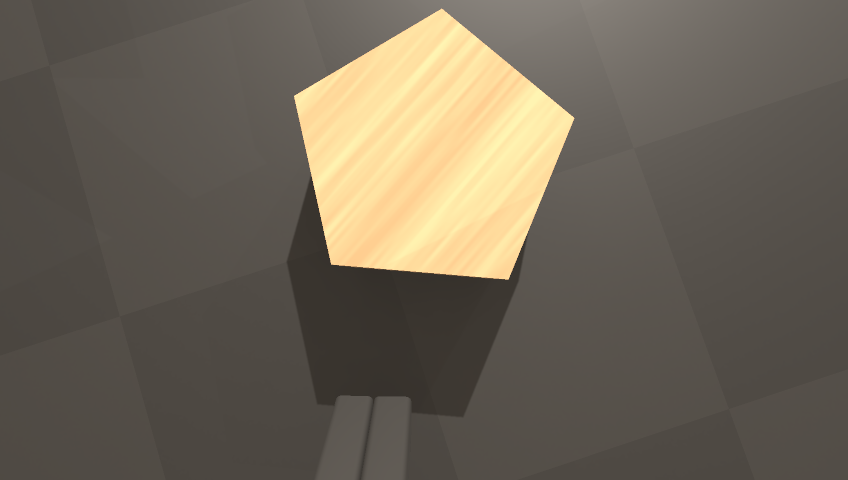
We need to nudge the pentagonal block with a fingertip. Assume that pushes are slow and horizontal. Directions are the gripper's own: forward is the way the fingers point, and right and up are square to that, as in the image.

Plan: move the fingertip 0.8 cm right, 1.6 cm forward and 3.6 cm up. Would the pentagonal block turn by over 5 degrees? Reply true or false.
false
